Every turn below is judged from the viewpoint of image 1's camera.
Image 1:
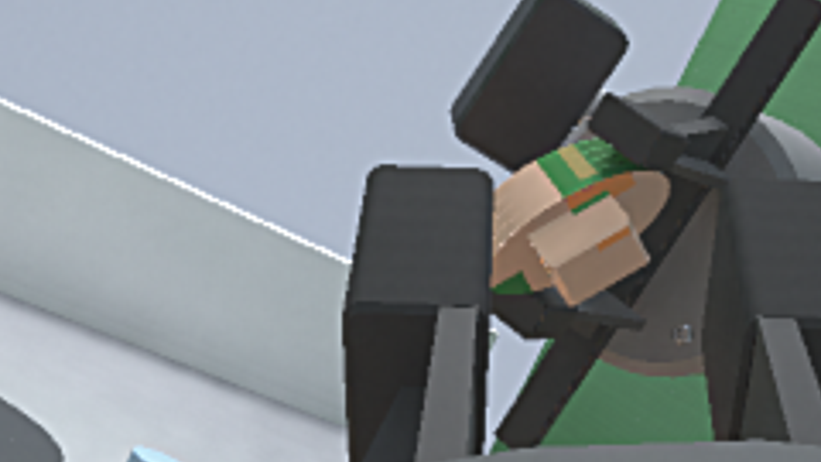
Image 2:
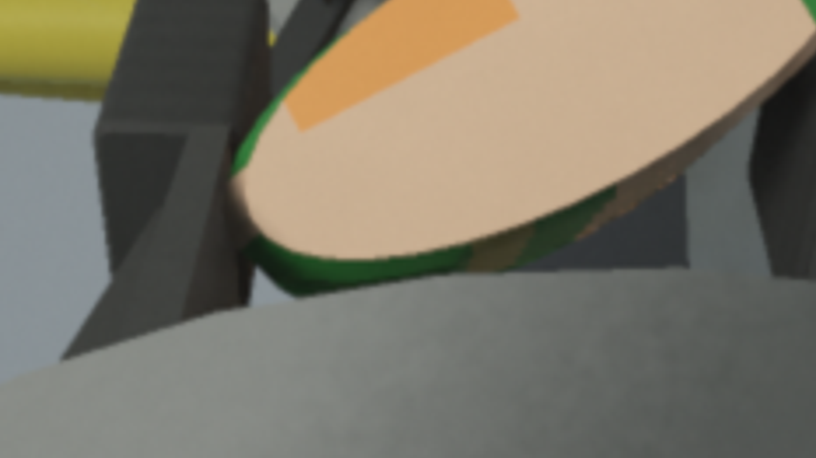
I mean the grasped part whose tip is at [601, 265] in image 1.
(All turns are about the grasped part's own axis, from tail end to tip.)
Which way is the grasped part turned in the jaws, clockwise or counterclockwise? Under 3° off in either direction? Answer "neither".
clockwise
